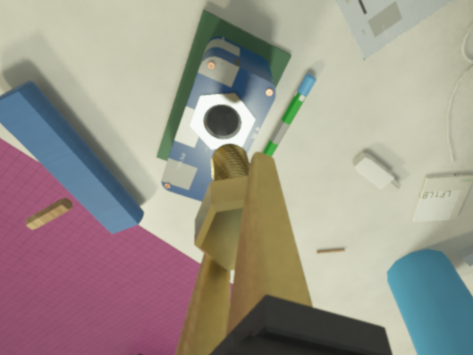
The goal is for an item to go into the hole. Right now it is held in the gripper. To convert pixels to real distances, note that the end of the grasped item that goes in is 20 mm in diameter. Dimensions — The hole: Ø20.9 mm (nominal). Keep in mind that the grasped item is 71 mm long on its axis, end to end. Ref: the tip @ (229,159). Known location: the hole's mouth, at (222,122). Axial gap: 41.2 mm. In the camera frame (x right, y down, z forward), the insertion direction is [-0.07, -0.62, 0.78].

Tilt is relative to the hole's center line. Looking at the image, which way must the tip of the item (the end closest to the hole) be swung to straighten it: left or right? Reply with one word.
right
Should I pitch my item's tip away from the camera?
No.
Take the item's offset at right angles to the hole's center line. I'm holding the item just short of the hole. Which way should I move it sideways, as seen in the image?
Left.
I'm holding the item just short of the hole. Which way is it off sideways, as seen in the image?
Right.
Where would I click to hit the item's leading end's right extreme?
(246,160)
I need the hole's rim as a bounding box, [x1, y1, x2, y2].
[205, 106, 239, 137]
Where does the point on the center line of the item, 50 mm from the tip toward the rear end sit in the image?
(238,208)
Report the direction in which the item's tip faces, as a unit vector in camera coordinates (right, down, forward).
[-0.18, -0.52, 0.84]
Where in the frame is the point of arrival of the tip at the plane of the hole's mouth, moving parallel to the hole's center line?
(231,125)
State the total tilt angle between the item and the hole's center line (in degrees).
9.2 degrees
